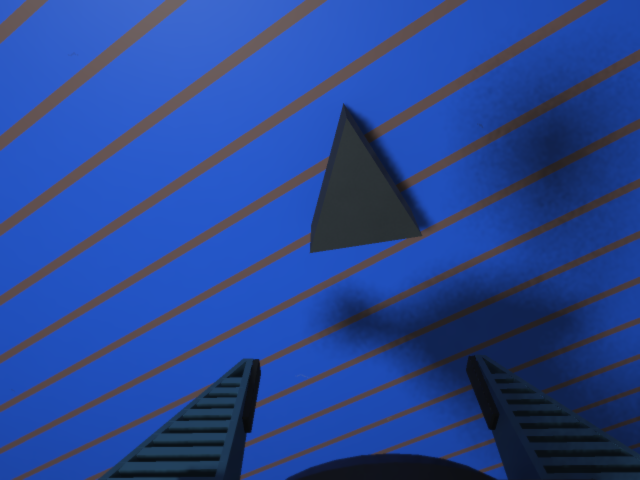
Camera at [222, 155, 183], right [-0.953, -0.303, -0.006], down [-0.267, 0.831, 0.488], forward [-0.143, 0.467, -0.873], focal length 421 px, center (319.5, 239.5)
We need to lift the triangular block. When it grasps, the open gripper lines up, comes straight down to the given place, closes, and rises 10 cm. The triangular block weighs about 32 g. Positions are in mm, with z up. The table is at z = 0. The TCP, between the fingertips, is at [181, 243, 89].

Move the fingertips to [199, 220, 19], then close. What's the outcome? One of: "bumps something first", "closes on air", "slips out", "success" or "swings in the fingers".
success
